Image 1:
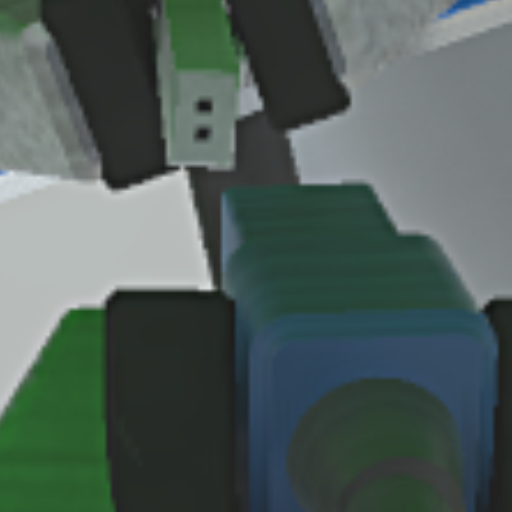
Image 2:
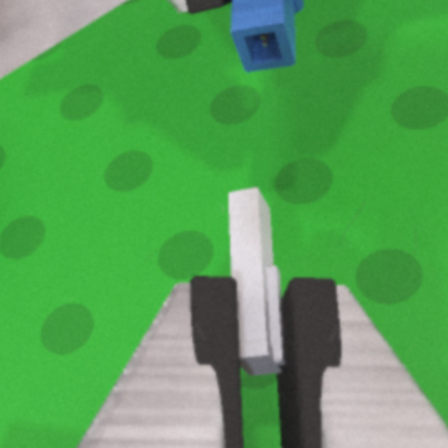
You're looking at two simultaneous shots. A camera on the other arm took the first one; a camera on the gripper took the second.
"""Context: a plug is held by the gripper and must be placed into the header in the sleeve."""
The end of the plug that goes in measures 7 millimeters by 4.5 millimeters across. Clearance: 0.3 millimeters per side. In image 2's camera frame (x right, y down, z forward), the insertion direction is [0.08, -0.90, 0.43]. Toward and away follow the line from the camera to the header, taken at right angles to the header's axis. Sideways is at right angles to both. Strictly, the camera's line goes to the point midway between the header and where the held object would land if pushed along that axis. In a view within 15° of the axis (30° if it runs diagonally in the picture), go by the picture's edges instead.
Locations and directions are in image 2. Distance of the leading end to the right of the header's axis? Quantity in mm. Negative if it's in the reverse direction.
-2
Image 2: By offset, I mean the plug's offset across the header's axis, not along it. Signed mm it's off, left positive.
2 mm
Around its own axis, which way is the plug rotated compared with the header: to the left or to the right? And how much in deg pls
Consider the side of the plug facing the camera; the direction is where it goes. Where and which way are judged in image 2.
Left, 4°
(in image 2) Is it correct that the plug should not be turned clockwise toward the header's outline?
No
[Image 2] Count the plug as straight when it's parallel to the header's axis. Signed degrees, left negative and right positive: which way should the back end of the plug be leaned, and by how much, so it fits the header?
-4°
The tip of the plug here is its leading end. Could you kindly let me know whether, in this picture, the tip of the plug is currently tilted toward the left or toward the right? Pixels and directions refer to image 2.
The tip is tilted toward the left.
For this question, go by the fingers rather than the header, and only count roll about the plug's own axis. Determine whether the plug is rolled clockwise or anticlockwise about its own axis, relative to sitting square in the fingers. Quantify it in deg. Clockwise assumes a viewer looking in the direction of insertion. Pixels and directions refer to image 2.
Anticlockwise, 23°
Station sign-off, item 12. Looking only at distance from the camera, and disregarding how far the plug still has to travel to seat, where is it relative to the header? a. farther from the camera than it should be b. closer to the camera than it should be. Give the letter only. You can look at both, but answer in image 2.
a
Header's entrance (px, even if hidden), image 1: (296, 277)
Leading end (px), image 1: (203, 119)
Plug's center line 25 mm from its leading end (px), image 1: (187, 25)
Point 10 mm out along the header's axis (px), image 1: (271, 219)
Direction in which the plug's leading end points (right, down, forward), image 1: [-0.01, 0.33, -0.94]
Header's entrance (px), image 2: (263, 48)
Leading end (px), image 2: (249, 199)
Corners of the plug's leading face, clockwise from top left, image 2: (228, 191), (257, 186), (269, 207), (241, 211)
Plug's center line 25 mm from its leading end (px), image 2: (257, 355)
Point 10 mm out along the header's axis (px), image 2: (262, 98)
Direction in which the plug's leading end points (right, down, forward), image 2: [0.02, -0.89, 0.45]
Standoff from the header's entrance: 28 mm
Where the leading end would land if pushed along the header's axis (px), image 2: (252, 54)
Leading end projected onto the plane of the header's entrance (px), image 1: (259, 261)
